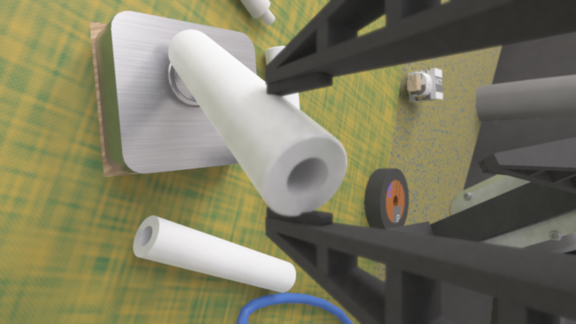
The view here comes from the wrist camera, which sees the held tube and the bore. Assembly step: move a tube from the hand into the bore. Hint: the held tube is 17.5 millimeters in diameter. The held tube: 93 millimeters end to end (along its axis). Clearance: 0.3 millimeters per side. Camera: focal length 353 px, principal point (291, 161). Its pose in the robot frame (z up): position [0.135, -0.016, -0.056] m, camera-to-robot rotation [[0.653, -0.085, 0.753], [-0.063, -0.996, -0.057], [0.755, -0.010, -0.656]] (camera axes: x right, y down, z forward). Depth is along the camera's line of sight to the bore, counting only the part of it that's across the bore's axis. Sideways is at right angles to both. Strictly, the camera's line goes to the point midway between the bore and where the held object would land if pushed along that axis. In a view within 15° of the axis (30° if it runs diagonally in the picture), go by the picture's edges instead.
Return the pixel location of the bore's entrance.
(196, 78)
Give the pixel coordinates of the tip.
(191, 53)
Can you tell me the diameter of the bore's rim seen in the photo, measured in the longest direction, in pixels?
47 px
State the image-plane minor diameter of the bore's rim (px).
39 px
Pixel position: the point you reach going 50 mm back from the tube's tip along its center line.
(232, 97)
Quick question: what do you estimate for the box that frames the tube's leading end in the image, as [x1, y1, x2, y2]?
[168, 29, 214, 76]
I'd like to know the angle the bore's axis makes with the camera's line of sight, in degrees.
30°
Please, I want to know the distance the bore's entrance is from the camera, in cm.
15.0 cm
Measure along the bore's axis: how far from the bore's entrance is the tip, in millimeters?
4.8 mm
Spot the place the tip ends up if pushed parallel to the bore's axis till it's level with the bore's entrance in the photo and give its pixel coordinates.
(186, 56)
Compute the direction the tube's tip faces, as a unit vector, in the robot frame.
[0.33, 0.46, -0.83]
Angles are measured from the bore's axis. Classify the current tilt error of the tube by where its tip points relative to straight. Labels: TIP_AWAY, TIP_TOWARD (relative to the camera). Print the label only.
TIP_AWAY
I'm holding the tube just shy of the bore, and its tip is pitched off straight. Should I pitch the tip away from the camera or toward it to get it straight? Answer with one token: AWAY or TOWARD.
TOWARD
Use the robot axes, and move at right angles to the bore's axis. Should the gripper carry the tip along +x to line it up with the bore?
Yes
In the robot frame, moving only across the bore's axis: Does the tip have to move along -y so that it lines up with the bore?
Yes
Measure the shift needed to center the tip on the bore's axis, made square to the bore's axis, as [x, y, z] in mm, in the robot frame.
[3.5, -8.2, 0.4]
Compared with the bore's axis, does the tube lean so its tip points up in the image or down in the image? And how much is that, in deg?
Up, 19°
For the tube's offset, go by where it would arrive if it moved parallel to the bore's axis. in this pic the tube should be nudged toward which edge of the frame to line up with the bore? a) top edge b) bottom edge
b
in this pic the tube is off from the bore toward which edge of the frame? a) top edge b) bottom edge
a
